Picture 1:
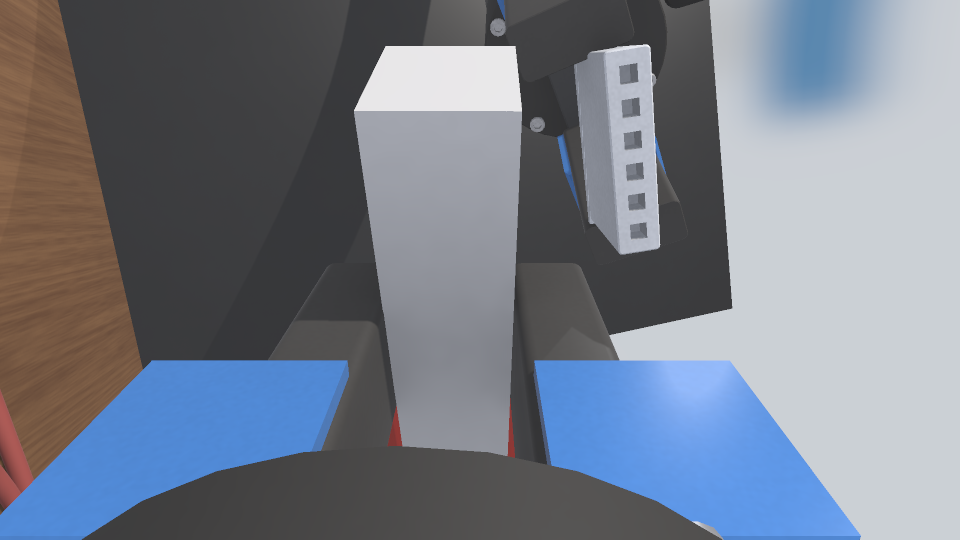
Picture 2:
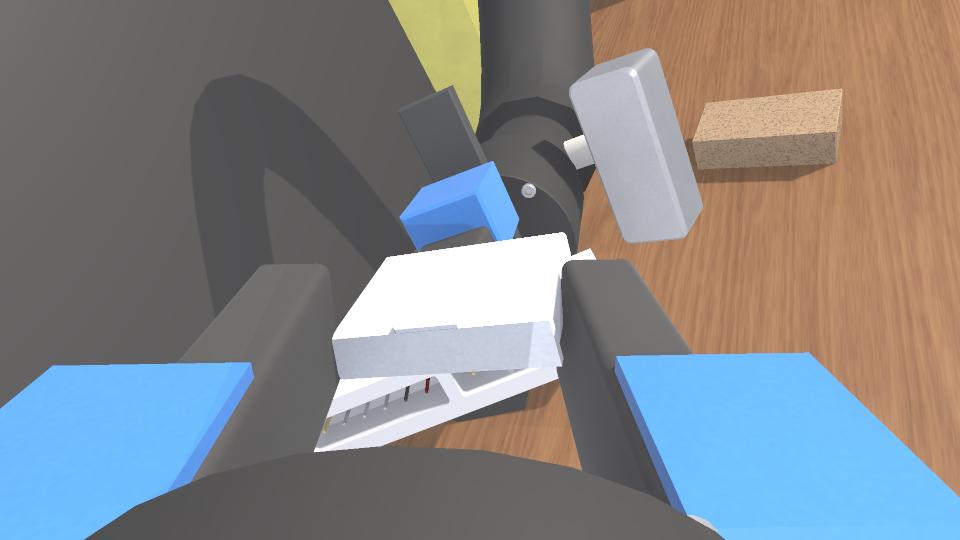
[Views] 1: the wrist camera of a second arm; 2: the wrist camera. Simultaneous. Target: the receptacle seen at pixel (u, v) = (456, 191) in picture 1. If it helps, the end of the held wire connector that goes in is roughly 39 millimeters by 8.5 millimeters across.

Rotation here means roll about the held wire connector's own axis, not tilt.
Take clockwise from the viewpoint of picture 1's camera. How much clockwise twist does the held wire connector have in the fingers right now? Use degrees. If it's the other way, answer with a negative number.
16

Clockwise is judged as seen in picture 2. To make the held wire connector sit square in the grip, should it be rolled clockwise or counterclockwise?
Clockwise

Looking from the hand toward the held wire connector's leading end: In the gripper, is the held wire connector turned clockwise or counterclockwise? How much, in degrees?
Counterclockwise, 16 degrees

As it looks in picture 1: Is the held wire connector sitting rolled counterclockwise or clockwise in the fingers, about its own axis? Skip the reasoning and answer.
Clockwise
